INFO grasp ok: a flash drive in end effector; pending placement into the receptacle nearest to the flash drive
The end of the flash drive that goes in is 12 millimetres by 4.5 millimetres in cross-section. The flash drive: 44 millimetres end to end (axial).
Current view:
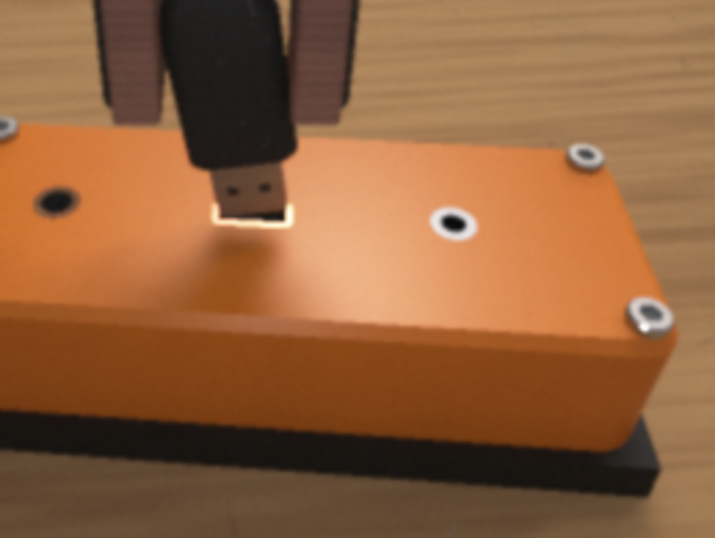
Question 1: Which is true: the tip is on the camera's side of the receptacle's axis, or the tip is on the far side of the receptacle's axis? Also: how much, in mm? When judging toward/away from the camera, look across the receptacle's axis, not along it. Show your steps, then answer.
Tip at (253, 205), receptacle at (252, 212)
Gap along the axis ≈ 4.8 mm
Pushed straight in, it lands at (252, 225)
Its miss has a component of 12.4 px towards the camera
Scale that way ≈ 3.96 px/mm
Offset = 12.4 / 3.96 = 3.1 mm
Final answer: camera's side, 3.1 mm
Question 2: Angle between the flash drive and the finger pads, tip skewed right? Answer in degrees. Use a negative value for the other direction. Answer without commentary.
9
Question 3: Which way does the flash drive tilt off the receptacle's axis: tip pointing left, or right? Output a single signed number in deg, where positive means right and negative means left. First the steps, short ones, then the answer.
Tip at (253, 205)
30 mm back along its center line: (226, 61)
If it were straight, that would be at (256, 60)
The difference has a component of 30.4 px left
At about 6.62 px/mm, that's 30.4 / 6.62 = 4.6 mm
Its back end leans asin(4.6 / 30) = 9° that way, so its tip points right
Final answer: 9
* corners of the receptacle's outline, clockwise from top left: (218, 201), (287, 205), (286, 224), (216, 220)
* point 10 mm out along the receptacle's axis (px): (253, 170)
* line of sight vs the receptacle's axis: 46°
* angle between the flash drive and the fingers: 9°
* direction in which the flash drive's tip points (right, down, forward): [0.15, 0.79, 0.59]
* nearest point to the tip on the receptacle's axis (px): (252, 193)
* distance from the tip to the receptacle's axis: 3.1 mm
